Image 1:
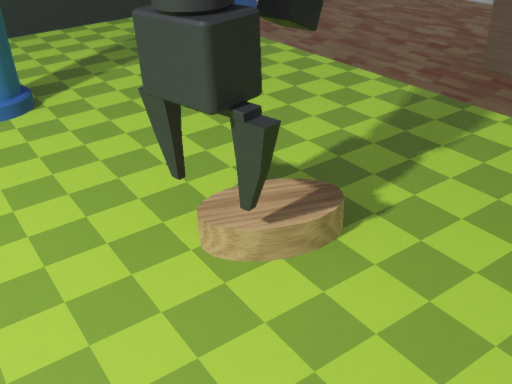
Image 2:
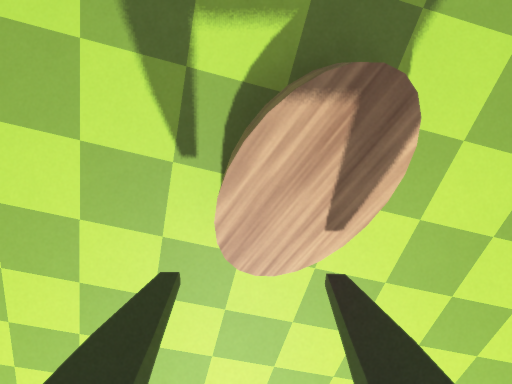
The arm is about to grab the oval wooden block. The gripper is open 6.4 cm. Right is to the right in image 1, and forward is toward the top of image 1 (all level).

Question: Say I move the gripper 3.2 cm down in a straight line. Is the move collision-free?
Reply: No.
